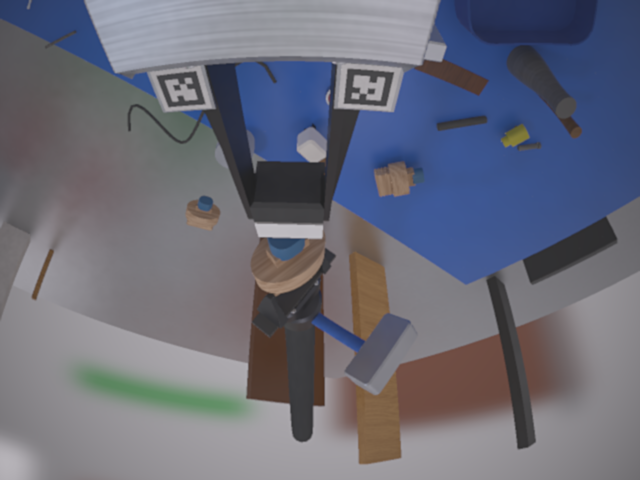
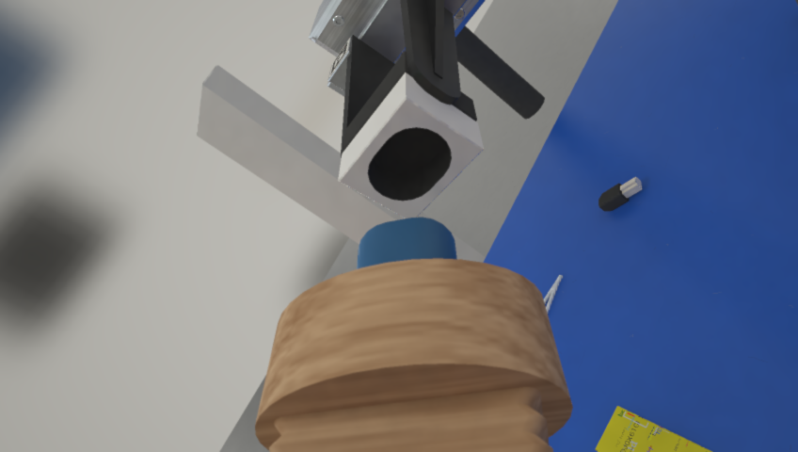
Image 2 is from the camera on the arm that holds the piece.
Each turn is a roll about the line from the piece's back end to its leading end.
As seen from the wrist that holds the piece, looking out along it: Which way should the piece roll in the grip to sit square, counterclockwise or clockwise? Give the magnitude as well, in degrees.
clockwise, 13°
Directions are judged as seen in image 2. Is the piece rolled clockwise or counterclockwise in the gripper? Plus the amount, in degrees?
counterclockwise, 13°
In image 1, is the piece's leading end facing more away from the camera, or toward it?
toward
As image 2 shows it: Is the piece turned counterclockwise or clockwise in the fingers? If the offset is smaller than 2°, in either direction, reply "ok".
counterclockwise
